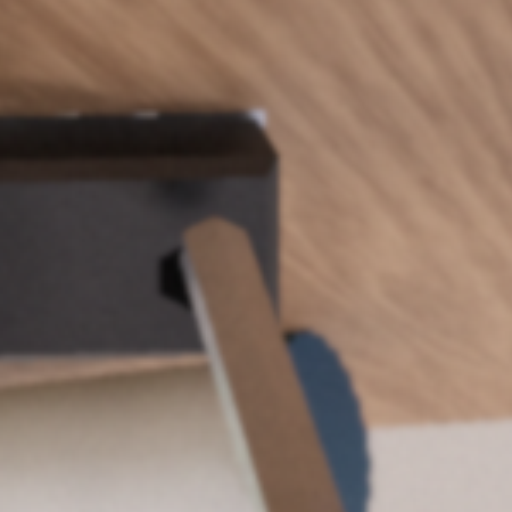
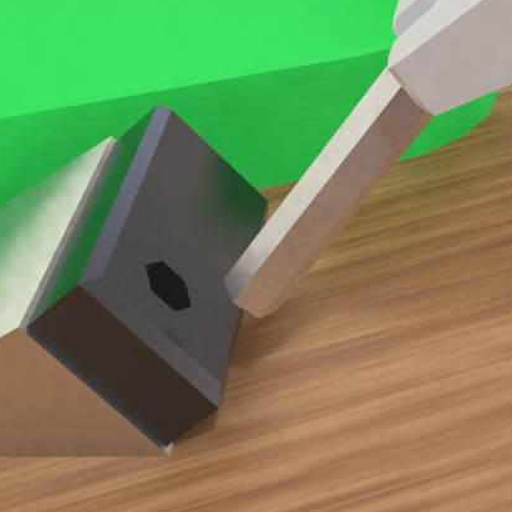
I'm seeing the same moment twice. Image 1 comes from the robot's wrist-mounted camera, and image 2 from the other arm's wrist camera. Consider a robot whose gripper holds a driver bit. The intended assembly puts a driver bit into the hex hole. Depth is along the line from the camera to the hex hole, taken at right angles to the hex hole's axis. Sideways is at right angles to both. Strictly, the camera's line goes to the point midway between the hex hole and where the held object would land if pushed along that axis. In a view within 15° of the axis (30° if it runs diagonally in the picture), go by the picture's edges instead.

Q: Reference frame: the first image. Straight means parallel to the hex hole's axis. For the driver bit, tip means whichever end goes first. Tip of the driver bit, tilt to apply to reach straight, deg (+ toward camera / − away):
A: -12.1°

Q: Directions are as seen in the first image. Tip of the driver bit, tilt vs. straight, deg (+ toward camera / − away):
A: 12.1°

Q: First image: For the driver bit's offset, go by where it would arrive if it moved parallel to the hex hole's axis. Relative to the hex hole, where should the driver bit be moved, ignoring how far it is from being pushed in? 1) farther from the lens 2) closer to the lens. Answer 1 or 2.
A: 1

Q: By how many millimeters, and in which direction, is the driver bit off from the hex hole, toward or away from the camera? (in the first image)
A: 5.6 mm toward the camera
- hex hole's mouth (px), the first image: [189, 275]
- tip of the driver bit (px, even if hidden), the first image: [212, 243]
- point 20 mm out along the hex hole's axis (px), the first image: [239, 397]
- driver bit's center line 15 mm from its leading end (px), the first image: [251, 367]
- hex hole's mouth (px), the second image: [168, 285]
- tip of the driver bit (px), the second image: [247, 298]
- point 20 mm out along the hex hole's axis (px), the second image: [299, 180]
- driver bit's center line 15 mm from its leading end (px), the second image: [324, 200]
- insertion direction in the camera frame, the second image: [-0.69, 0.55, 0.47]
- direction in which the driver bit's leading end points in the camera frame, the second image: [-0.51, 0.68, 0.52]
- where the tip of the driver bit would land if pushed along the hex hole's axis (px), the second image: [209, 327]
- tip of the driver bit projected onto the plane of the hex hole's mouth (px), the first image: [198, 212]

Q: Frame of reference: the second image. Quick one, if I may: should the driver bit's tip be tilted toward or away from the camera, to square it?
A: Toward

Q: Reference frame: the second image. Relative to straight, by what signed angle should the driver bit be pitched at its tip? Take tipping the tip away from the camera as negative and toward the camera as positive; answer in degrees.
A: +4.5°
